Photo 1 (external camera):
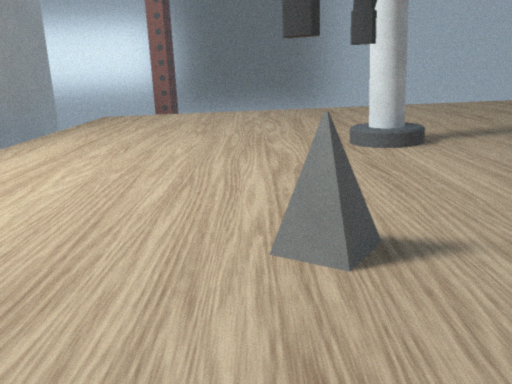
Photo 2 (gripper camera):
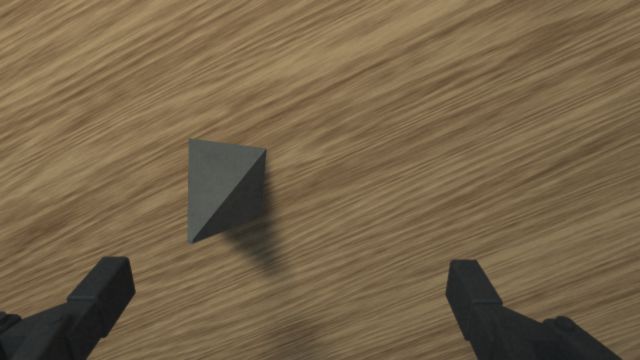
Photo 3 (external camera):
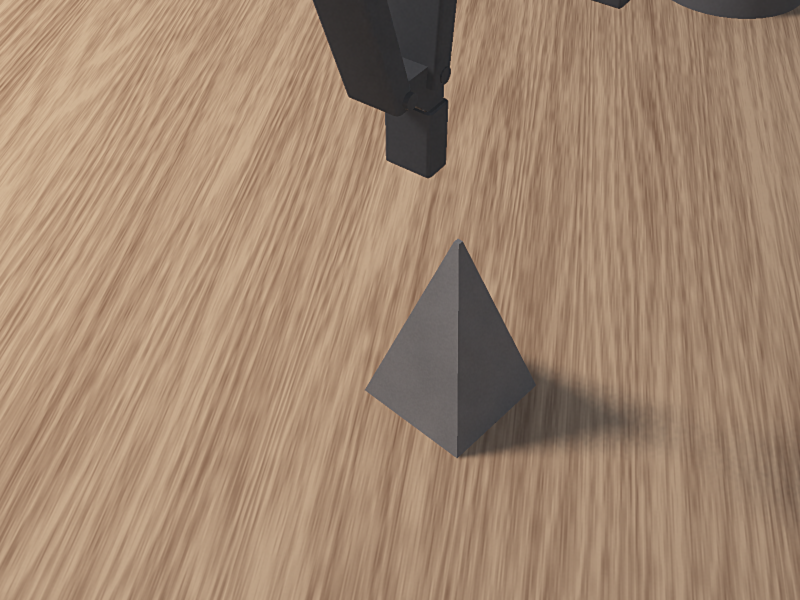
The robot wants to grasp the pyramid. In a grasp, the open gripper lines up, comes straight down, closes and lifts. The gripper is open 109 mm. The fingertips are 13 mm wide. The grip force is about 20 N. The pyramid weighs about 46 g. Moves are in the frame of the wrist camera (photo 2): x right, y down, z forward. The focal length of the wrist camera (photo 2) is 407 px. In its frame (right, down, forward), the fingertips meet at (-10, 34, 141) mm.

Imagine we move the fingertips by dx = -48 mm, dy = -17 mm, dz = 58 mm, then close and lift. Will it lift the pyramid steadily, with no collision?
Yes.

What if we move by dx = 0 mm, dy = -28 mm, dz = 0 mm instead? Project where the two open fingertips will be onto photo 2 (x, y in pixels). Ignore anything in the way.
(133, 194) and (447, 197)

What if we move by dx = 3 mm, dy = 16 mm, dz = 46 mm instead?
(186, 287) and (423, 289)
